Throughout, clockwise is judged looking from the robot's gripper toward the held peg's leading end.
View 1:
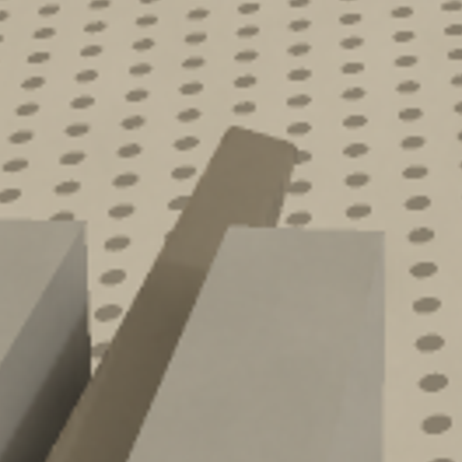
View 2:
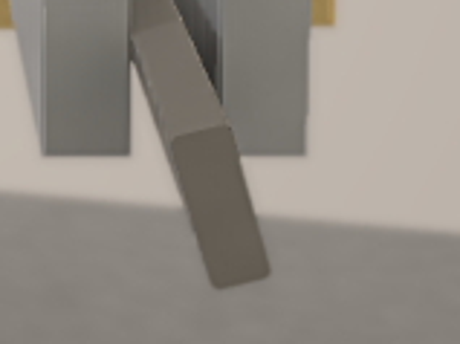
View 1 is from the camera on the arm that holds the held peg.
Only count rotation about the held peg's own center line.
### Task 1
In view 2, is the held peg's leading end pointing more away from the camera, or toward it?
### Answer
Toward
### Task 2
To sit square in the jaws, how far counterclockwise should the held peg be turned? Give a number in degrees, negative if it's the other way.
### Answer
15
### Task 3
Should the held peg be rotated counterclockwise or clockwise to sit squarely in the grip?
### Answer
Counterclockwise
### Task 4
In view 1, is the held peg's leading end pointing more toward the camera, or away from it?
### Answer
Away
